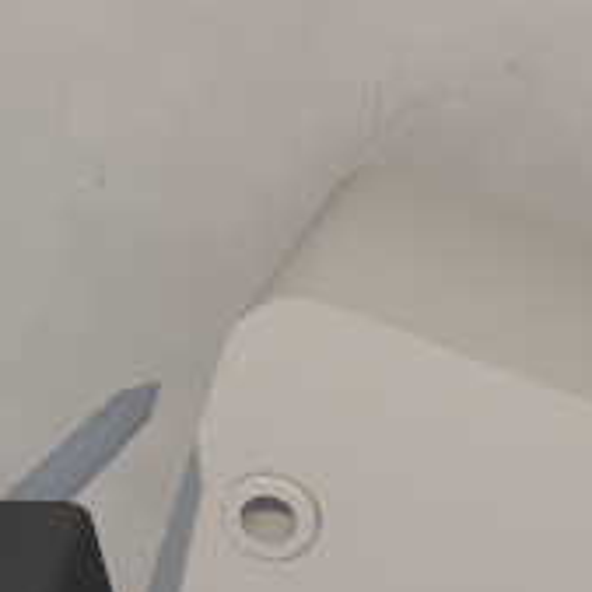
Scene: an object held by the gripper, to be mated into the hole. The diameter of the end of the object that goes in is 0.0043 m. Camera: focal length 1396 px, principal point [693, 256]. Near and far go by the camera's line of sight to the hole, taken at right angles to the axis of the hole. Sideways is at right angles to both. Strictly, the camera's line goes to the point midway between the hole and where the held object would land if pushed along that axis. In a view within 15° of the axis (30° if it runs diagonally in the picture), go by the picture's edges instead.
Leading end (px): [157, 383]
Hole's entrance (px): [268, 520]
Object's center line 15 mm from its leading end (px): [91, 446]
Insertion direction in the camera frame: [0.01, -0.39, 0.92]
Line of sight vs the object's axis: 33°
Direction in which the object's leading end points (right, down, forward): [0.05, -0.31, 0.95]
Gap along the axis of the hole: 16 mm
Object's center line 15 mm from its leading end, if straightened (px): [99, 458]
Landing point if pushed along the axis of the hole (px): [209, 316]
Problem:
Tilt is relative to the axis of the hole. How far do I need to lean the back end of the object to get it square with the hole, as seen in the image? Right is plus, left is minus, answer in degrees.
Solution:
5°
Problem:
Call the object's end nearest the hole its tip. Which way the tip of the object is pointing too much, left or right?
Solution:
It points too much to the right.
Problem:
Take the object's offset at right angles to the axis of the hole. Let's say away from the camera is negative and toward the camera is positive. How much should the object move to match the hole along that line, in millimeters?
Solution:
-21 mm
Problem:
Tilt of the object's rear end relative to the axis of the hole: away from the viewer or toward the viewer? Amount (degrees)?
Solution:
3° toward
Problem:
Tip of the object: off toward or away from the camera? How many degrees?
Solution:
Away, 3°
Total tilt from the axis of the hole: 5°
